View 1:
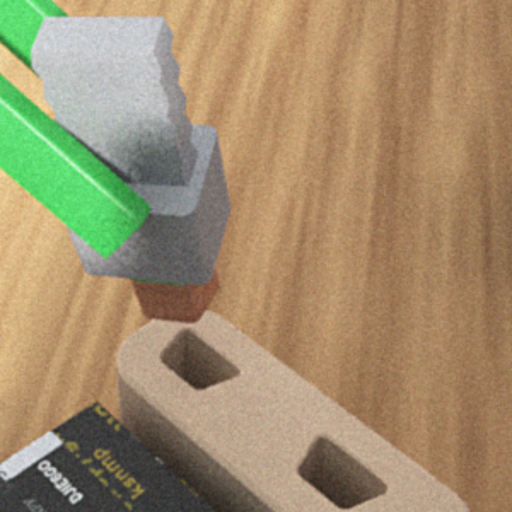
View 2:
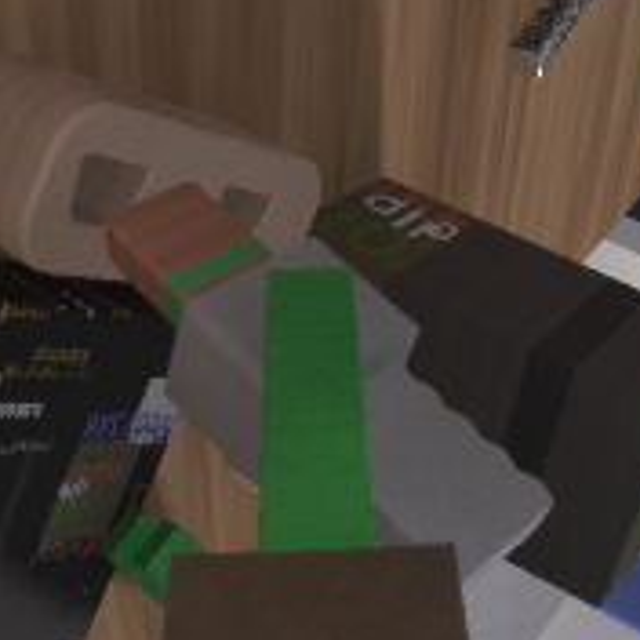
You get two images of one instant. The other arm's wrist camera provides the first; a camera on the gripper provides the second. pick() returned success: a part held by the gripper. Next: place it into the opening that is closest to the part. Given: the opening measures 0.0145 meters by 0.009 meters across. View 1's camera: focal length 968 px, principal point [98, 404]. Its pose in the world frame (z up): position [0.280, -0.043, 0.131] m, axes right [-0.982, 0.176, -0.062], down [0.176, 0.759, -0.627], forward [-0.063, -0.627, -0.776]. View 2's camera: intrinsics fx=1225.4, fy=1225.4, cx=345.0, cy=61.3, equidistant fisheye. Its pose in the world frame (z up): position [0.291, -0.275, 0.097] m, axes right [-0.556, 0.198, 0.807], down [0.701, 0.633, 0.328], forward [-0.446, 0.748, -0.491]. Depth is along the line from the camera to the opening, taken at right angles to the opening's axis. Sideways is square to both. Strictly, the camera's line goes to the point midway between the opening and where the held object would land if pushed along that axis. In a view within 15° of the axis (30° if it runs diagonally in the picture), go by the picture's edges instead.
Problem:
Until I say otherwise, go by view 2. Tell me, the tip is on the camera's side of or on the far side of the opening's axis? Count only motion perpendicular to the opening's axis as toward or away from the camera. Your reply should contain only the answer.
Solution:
camera's side
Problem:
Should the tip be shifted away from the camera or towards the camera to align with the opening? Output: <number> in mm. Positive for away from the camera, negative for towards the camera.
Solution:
5
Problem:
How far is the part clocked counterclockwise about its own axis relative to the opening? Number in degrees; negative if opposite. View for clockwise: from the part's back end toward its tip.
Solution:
33
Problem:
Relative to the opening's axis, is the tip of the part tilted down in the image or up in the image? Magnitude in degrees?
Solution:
up, 13 degrees
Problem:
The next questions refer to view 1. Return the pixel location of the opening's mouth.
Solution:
[196, 361]
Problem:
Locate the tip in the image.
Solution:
[176, 301]
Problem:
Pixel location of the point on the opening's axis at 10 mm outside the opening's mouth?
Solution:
[197, 322]
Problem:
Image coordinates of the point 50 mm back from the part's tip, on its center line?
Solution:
[110, 81]
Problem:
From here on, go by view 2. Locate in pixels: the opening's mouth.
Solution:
[108, 193]
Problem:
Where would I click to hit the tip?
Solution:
[144, 222]
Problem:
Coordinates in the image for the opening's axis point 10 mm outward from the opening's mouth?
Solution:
[164, 224]
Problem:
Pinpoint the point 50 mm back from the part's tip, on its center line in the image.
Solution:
[448, 507]
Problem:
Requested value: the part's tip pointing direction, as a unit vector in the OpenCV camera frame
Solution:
[-0.70, -0.54, 0.47]
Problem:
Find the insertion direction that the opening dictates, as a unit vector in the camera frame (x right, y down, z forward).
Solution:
[-0.81, -0.33, 0.49]
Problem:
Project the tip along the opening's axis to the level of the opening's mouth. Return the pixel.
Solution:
[82, 187]
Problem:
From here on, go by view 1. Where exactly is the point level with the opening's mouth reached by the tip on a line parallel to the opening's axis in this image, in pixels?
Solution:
[176, 343]
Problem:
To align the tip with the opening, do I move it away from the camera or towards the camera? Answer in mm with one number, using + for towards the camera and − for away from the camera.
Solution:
4
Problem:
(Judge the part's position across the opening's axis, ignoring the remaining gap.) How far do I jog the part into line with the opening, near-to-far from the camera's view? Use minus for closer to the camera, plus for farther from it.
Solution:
-4 mm
